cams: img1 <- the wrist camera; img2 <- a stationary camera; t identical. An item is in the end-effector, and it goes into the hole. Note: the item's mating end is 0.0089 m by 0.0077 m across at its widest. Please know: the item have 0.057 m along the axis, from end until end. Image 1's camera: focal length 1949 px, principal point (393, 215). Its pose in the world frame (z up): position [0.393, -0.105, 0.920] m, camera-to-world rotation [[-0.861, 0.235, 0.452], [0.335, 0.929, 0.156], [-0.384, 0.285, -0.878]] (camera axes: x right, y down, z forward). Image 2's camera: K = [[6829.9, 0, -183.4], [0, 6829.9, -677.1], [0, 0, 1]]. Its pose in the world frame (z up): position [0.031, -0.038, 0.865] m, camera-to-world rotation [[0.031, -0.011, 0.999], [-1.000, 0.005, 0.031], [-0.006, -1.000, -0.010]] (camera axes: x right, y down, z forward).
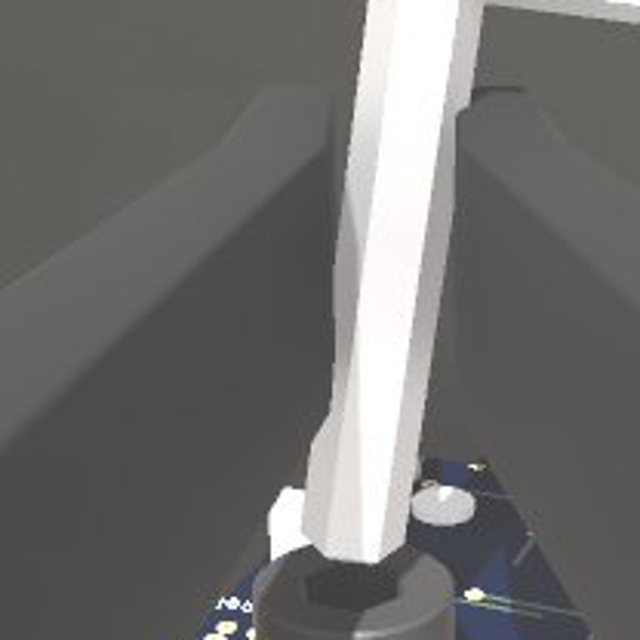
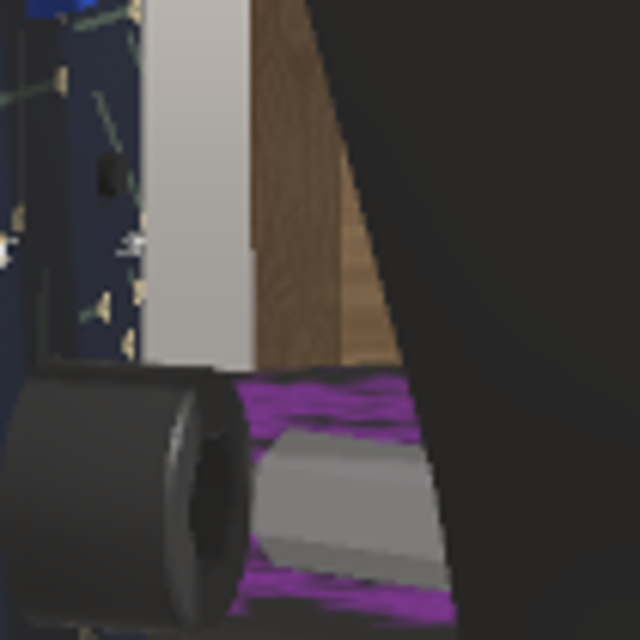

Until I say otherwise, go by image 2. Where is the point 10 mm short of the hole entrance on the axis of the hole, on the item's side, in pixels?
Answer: (358, 512)

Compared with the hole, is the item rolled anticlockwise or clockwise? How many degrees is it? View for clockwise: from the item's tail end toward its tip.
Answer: 23 deg anticlockwise

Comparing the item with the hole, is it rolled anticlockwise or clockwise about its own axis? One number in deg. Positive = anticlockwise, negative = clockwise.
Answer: +23

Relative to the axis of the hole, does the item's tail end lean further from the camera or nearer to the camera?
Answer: nearer

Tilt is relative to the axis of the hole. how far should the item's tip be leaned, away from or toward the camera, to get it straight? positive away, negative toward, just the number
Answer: -7°

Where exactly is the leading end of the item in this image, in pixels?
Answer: (274, 496)

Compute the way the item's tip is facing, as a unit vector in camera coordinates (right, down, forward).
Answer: [-0.86, -0.04, 0.50]

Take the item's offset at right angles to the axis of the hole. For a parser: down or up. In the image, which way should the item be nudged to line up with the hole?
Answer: down

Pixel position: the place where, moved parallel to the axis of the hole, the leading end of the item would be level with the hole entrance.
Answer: (212, 491)

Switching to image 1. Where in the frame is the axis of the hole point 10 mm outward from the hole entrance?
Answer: (351, 477)

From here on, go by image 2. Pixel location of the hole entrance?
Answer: (213, 502)

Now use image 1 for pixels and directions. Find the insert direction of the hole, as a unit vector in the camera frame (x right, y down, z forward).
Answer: [0.01, 0.95, 0.31]

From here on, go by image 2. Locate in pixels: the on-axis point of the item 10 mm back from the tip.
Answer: (412, 515)

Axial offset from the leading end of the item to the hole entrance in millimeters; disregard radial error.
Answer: 4.3 mm

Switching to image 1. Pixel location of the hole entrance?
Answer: (353, 583)

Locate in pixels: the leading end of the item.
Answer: (351, 542)

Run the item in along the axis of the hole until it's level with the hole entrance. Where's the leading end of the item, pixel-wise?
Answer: (352, 587)

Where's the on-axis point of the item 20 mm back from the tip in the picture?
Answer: (381, 326)

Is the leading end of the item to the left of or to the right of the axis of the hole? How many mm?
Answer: 0.1 mm left
